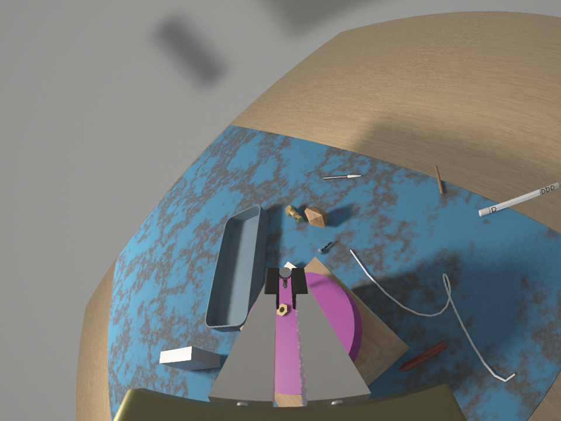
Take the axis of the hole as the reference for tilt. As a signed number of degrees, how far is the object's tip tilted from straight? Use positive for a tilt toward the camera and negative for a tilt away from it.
-28°
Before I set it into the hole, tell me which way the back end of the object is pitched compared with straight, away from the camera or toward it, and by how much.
Toward the camera by 28°
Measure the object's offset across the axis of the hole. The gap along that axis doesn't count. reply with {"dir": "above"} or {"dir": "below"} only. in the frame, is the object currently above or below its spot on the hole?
{"dir": "above"}
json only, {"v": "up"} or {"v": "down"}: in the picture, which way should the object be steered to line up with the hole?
{"v": "down"}
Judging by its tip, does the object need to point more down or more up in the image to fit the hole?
up
